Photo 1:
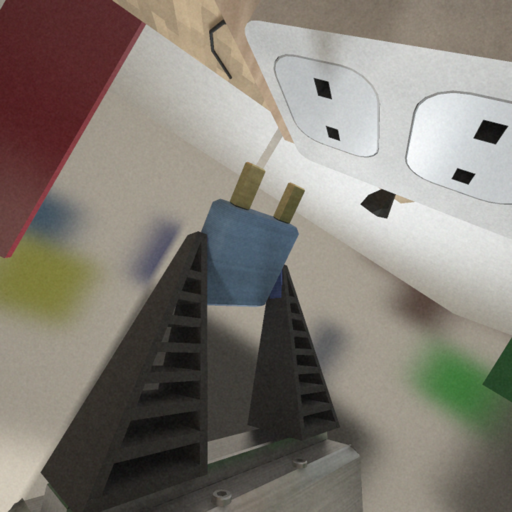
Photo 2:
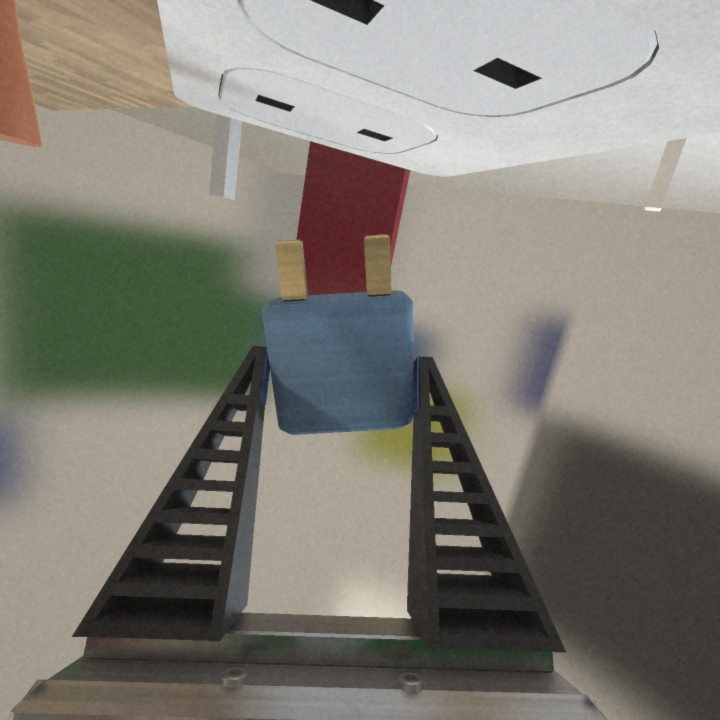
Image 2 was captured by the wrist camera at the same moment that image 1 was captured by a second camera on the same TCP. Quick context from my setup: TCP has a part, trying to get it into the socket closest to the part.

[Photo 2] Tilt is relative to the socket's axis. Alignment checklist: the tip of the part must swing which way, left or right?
right
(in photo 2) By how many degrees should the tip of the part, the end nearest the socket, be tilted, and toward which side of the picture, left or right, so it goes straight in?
14° to the right
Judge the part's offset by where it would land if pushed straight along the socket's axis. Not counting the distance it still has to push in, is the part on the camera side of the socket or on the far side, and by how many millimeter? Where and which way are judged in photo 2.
On the far side, 10.4 mm.
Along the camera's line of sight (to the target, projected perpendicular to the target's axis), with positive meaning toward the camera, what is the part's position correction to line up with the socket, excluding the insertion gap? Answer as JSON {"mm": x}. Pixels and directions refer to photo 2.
{"mm": 10.4}
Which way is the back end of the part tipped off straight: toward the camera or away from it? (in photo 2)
The back end is tipped away from the camera.
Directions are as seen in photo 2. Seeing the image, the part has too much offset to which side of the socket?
The right
